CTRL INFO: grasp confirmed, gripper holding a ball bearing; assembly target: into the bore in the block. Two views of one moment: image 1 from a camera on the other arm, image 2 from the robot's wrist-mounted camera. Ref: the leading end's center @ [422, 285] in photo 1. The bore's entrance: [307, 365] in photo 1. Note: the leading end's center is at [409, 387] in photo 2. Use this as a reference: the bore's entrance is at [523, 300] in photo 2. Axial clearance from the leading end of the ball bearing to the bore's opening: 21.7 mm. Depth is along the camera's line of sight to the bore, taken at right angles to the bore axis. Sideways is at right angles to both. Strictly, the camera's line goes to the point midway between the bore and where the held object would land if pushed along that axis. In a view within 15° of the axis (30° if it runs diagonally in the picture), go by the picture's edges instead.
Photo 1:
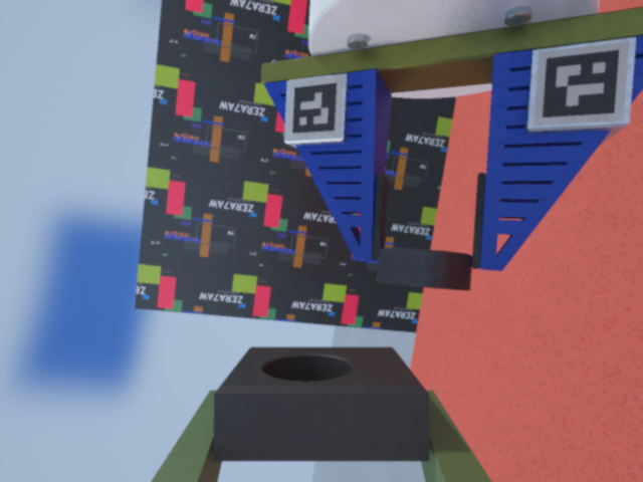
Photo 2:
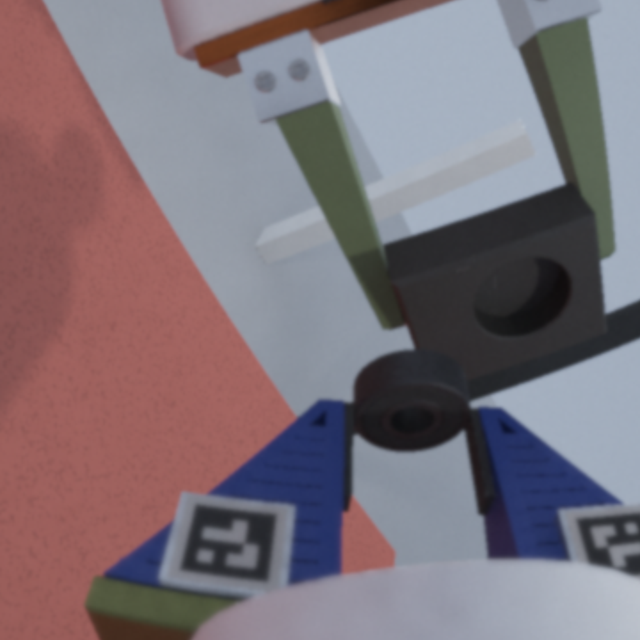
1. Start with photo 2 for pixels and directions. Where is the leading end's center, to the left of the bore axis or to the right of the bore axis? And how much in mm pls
Left, 29 mm

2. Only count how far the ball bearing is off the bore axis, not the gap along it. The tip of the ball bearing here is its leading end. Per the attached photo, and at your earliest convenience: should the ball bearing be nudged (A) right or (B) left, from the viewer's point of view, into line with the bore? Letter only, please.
A

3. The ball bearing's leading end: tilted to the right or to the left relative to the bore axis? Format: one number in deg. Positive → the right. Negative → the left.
5

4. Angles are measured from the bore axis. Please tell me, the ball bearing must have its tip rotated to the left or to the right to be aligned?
To the left.

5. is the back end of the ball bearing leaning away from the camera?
yes

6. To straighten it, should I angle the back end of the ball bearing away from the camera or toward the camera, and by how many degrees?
Toward the camera, 2 degrees
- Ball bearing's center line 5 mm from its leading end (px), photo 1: [423, 266]
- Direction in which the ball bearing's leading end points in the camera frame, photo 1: [-0.08, 0.99, -0.07]
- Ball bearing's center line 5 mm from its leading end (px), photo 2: [411, 406]
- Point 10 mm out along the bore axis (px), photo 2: [536, 328]
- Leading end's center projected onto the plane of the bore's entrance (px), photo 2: [396, 318]
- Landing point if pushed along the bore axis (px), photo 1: [423, 373]

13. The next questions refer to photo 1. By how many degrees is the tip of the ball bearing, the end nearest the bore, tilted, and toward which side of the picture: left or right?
4° to the left

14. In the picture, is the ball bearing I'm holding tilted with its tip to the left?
Yes
